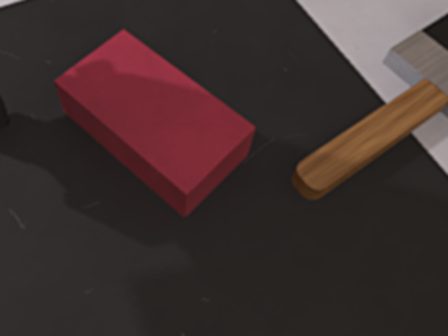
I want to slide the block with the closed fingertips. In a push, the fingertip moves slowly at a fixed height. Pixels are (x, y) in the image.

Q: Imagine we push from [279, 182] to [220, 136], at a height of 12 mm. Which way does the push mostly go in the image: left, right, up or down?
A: left

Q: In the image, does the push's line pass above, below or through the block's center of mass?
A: Above it

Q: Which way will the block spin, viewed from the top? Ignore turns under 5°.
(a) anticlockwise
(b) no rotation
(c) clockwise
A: a
